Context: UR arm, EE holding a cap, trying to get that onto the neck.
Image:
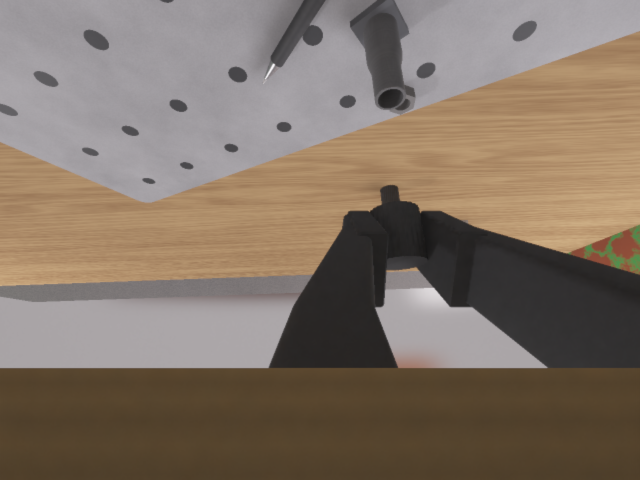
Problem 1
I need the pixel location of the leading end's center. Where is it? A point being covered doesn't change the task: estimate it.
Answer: x=393, y=212
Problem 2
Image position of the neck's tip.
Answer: x=390, y=99
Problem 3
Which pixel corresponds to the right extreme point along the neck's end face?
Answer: x=406, y=95
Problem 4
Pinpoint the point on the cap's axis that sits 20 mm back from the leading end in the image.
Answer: x=400, y=262
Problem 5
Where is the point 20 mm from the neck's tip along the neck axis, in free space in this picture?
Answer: x=395, y=133
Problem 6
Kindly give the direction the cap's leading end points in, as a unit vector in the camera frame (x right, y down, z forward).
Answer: [-0.04, -0.94, 0.35]
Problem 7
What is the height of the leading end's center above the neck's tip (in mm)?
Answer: 60 mm
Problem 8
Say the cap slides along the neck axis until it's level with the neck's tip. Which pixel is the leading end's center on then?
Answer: x=377, y=93
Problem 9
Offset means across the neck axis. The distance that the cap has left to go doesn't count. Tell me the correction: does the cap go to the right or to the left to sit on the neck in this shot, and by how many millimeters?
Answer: To the right, 5 millimeters
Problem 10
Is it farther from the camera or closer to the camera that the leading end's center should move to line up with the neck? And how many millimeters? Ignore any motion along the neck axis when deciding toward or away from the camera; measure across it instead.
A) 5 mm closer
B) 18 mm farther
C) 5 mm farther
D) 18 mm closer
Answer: C
